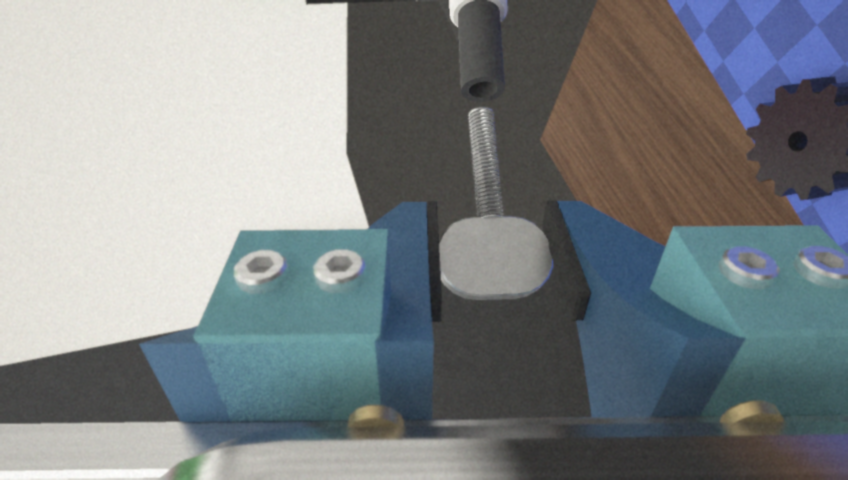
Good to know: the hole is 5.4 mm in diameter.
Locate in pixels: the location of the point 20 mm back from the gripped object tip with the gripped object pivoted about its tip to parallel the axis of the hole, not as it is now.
(486, 210)
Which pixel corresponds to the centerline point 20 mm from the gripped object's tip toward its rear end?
(489, 208)
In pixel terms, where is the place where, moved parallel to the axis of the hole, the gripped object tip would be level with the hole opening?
(480, 102)
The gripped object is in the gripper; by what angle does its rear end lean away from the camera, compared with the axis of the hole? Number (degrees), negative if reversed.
-2.1
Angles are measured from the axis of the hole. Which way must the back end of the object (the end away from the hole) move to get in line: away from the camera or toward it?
Away from the camera
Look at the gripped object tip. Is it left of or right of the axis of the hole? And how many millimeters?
0.6 mm left
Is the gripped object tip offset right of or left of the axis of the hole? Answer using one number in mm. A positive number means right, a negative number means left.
-0.6
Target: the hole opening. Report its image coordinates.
(483, 89)
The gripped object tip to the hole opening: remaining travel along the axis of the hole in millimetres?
2.4 mm
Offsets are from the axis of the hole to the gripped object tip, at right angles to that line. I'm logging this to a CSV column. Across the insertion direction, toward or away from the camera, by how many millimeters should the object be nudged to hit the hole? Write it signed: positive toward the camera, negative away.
4.5
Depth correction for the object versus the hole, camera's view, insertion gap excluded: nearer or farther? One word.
nearer
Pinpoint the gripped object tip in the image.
(480, 113)
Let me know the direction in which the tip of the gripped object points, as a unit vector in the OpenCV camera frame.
[-0.05, -0.95, 0.31]
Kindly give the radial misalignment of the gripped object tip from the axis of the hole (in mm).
4.5
